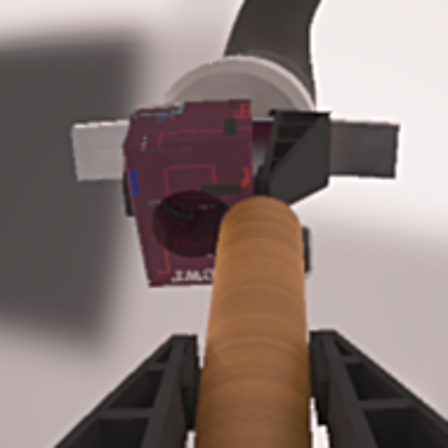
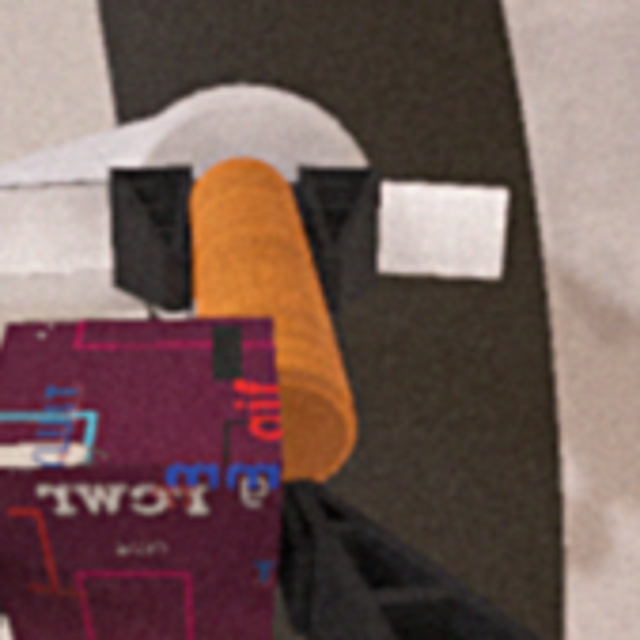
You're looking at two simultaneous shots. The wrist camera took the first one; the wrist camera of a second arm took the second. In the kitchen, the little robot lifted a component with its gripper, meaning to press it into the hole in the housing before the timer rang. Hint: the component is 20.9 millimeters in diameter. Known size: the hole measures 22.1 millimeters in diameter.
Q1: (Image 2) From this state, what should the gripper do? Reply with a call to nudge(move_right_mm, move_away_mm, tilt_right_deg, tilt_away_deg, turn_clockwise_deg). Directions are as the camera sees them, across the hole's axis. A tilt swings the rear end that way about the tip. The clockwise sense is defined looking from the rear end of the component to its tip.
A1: nudge(-17.9, 1.1, 3, -2, 0)

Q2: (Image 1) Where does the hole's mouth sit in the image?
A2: (192,225)

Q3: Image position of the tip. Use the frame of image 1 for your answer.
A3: (261,228)

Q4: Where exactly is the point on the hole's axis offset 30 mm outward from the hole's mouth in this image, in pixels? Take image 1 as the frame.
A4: (184,305)

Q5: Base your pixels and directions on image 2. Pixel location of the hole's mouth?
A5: (147,453)

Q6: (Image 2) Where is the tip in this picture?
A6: (281,441)

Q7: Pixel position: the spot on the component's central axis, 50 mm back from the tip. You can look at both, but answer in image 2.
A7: (252,267)

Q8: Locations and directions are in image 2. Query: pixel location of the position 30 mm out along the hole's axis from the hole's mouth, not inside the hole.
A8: (160,327)

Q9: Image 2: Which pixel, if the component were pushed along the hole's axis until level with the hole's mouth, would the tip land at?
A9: (281,450)

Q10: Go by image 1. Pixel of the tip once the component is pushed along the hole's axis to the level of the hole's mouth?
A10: (261,224)

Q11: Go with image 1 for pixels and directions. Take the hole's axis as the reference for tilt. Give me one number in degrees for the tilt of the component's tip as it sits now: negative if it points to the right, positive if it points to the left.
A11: -3.3°
